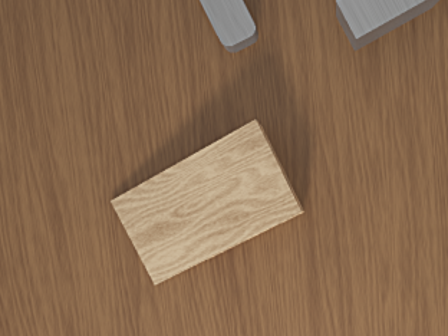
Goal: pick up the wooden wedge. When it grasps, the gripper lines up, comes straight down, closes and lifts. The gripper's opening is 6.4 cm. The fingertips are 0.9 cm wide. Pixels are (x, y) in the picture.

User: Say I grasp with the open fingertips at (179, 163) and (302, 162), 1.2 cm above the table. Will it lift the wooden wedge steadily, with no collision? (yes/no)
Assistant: no
